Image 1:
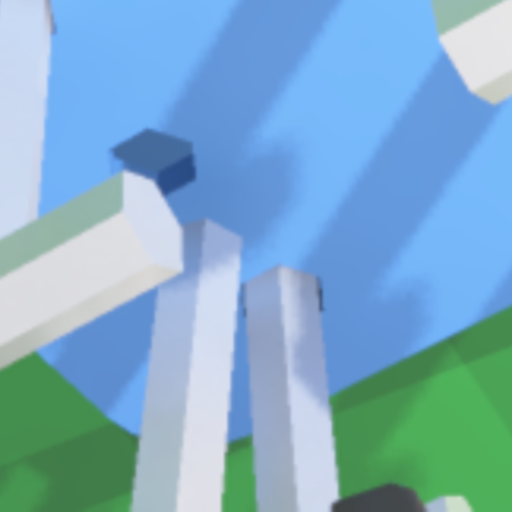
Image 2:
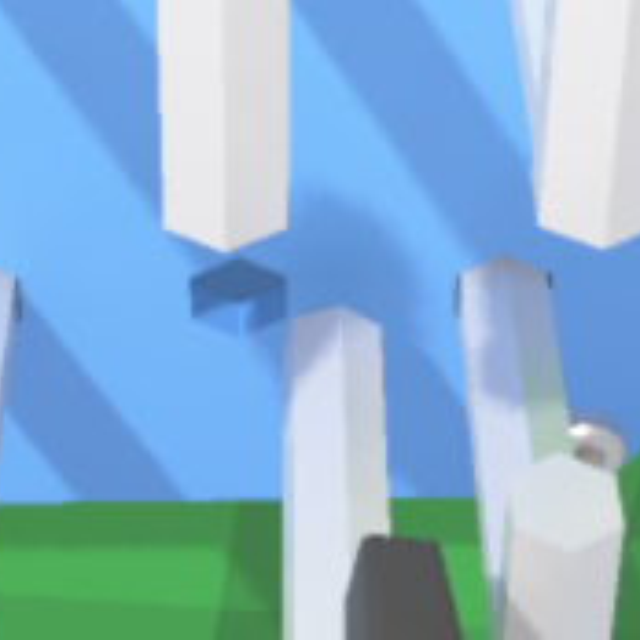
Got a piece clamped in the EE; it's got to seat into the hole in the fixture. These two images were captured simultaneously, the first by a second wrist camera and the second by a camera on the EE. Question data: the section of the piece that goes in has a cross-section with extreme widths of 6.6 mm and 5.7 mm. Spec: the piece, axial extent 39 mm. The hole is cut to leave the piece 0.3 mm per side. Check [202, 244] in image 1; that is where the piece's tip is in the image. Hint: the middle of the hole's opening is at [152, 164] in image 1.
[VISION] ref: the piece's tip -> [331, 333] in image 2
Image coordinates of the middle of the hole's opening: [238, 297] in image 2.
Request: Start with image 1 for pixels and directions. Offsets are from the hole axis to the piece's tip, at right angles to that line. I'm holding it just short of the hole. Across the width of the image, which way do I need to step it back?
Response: To the left.
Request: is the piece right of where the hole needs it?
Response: yes
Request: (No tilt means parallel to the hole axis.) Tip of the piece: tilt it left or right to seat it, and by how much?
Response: Left by 6°
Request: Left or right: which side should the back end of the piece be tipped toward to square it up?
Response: Right
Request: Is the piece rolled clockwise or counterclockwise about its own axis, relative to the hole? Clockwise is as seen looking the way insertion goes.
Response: Clockwise
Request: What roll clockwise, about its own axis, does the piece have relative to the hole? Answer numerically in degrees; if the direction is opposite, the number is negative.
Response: 10
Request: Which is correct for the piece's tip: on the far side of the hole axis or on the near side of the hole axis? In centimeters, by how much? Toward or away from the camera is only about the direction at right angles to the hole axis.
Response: Far side, 0.48 cm
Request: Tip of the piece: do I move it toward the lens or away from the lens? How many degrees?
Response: Away from the lens, 4°
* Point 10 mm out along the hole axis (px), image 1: [152, 261]
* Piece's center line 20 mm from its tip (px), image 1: [179, 476]
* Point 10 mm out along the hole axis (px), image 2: [236, 412]
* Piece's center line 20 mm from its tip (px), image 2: [338, 614]
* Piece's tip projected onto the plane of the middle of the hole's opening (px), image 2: [330, 294]
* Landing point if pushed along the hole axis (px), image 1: [201, 210]
